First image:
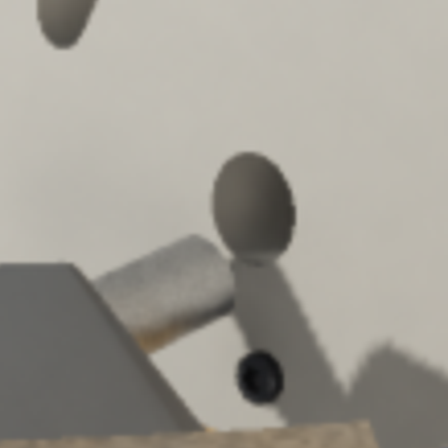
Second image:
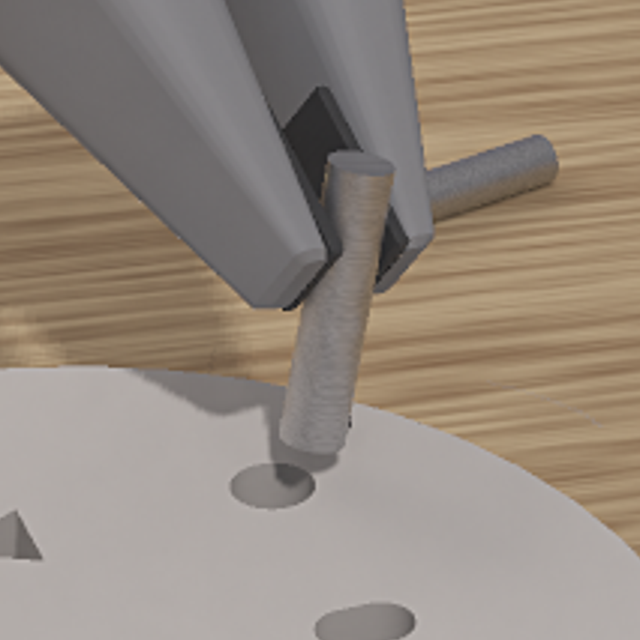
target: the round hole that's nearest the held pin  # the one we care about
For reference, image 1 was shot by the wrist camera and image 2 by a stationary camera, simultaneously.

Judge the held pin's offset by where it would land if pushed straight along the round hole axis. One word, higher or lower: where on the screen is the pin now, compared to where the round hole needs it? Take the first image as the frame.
lower

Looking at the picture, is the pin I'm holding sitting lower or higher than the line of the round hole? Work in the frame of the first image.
lower

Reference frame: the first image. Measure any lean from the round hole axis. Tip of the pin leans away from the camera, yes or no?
No

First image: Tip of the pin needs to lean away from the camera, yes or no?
Yes

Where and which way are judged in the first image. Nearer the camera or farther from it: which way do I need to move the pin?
Nearer the camera.

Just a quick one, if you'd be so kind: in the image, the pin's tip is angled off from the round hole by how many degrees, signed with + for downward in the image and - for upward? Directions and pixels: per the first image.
-10°
